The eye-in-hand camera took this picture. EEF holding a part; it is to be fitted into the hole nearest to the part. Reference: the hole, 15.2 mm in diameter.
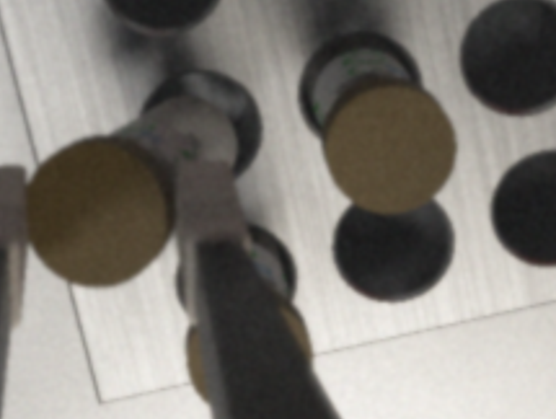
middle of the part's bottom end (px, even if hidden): x=189, y=143
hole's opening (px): x=200, y=130
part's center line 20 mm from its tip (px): x=154, y=169
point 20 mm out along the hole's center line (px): x=207, y=175
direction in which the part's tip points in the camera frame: [0.24, -0.10, 0.97]
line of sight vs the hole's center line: 16°
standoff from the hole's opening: 0.0041 m
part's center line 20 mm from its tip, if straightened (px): x=195, y=190
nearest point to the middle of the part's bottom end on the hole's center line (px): x=201, y=138
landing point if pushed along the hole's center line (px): x=188, y=135
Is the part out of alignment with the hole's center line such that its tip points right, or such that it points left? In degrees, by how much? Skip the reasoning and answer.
right, 13°
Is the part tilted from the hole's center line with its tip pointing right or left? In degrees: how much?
right, 13°
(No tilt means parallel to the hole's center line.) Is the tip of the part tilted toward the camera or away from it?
away
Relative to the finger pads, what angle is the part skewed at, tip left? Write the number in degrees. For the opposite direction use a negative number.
-15
